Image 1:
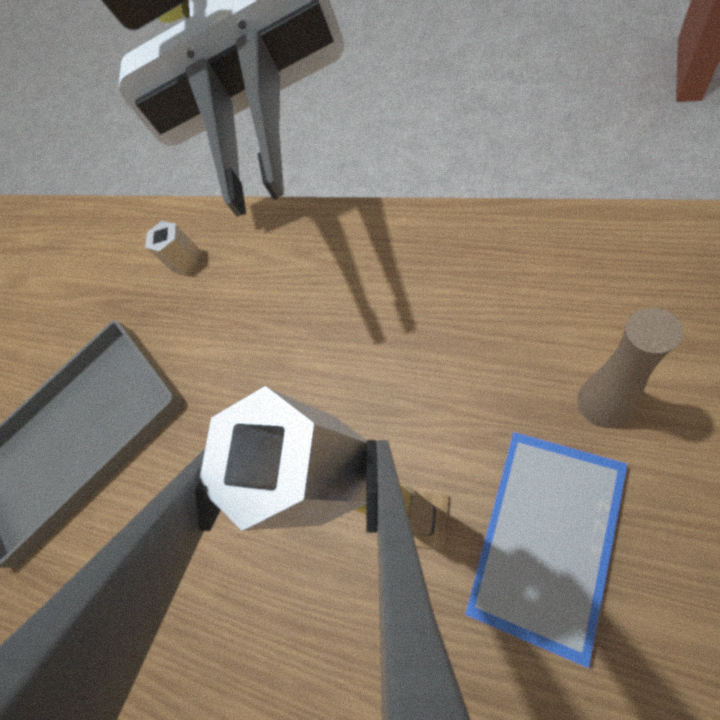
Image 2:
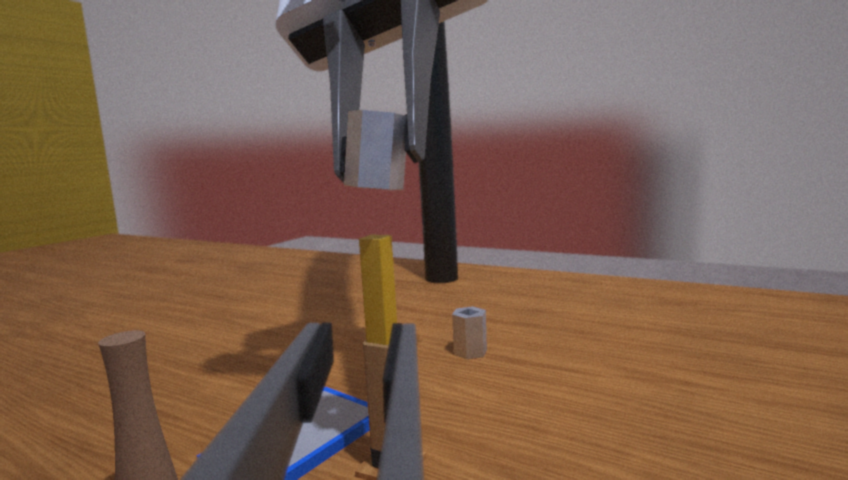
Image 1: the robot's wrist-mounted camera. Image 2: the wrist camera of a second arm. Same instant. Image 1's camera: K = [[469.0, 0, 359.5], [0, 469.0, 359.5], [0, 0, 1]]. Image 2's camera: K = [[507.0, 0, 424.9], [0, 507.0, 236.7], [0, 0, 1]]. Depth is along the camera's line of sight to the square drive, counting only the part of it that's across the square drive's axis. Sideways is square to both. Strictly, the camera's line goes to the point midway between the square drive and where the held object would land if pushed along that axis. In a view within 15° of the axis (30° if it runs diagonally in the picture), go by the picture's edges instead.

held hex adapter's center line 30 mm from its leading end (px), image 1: (269, 458)

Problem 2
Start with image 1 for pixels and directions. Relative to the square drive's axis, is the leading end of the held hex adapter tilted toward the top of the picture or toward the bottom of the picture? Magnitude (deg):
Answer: up, 7 deg

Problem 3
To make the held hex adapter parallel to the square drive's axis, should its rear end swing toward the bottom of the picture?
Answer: no
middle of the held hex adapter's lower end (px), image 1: (328, 469)
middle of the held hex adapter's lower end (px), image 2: (373, 187)
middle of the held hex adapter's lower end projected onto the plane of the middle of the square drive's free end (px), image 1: (354, 483)
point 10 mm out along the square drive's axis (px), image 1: (350, 482)
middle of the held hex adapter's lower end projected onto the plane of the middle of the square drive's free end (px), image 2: (377, 237)
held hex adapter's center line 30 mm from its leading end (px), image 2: (377, 125)
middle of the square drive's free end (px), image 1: (359, 487)
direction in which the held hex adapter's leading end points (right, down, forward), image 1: [0.37, 0.28, 0.88]
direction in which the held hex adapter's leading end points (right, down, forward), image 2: [-0.08, 0.99, 0.13]

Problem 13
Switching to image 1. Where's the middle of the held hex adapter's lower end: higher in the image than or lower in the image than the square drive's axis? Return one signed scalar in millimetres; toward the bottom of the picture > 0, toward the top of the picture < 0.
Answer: -0.5
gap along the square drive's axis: 25.2 mm
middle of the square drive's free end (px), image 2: (375, 237)

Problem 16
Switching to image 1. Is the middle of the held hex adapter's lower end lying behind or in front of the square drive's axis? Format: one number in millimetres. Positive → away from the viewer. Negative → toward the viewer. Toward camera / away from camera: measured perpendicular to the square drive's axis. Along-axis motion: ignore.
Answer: +2.1

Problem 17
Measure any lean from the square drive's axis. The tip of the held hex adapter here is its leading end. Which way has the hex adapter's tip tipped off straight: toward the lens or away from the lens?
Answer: Toward the lens, by 3°.
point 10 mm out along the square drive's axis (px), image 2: (373, 217)
